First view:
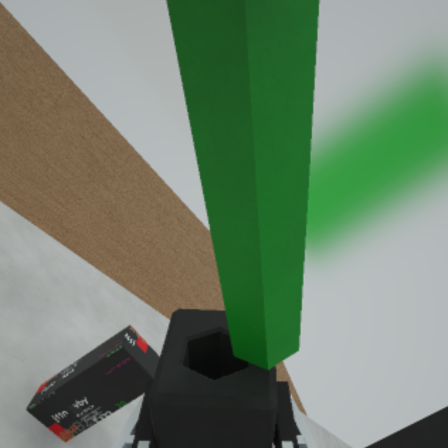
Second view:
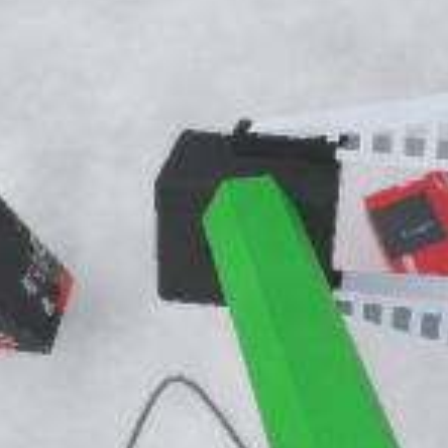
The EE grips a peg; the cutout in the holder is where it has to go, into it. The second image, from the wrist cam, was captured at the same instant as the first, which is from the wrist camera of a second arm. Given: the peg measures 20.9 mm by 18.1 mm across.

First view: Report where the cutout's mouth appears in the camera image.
(216, 351)
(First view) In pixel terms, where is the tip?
(264, 337)
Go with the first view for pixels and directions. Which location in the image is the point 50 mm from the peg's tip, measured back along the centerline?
(255, 193)
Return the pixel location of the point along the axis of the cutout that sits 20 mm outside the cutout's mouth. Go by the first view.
(216, 294)
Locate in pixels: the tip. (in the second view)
(249, 213)
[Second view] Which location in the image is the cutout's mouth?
(251, 254)
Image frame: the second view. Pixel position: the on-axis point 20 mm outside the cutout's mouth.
(240, 297)
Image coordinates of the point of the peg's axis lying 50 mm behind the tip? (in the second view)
(301, 354)
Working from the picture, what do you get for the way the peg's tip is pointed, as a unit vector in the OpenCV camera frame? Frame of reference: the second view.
[-0.32, -0.62, 0.72]
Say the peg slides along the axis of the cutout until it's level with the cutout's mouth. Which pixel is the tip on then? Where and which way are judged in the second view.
(252, 202)
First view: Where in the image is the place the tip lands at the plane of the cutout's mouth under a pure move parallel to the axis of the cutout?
(263, 352)
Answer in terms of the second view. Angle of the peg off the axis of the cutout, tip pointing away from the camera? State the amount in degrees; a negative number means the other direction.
-2
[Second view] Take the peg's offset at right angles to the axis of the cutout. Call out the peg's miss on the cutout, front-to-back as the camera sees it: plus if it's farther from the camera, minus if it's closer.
-13 mm
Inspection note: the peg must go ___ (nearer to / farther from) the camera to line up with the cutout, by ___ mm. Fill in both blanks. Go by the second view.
Farther from, 13 mm
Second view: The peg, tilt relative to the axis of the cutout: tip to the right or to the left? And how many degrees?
Left, 19°
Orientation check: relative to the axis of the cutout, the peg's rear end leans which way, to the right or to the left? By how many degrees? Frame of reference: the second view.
Right, 19°
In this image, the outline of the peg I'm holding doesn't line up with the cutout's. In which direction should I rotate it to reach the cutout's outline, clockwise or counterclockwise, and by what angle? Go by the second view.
Clockwise, 4°.
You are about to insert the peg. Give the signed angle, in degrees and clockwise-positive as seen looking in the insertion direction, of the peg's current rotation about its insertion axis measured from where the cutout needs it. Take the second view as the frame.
-4°
